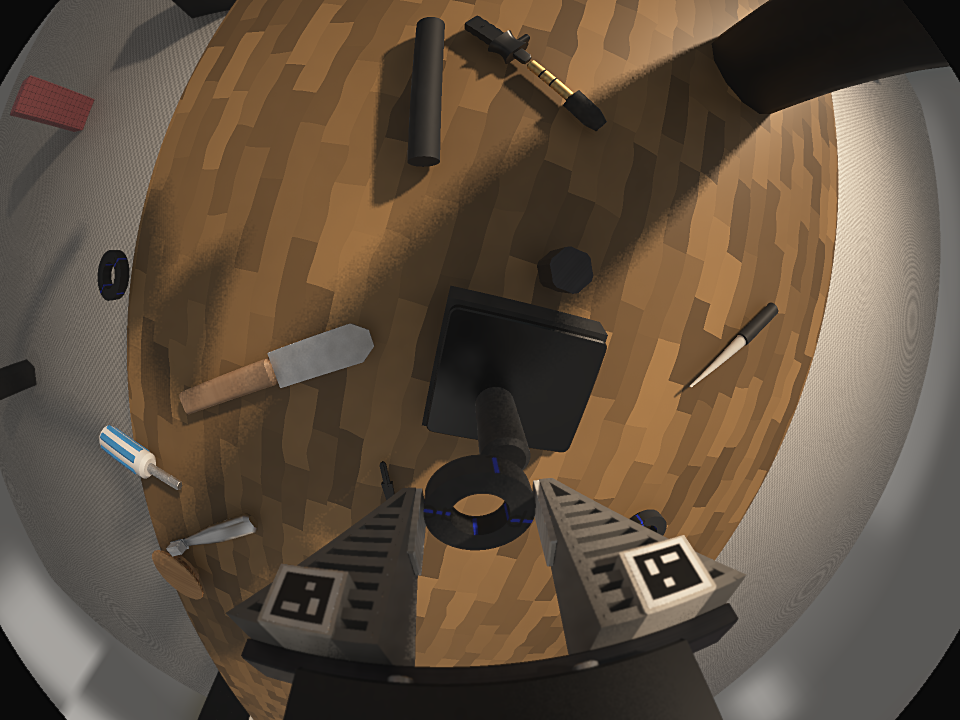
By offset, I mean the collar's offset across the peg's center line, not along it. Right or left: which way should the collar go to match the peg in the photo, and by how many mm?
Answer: Right, 11.2 mm

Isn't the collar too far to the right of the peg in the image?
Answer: No

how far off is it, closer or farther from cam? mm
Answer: farther, 4.0 mm

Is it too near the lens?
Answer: No

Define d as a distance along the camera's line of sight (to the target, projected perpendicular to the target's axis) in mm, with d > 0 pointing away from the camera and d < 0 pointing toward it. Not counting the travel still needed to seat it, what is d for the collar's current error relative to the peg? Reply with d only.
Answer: 4.0

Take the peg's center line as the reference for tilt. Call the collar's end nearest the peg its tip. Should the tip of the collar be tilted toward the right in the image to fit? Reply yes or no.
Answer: yes

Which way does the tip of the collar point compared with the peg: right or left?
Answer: Left
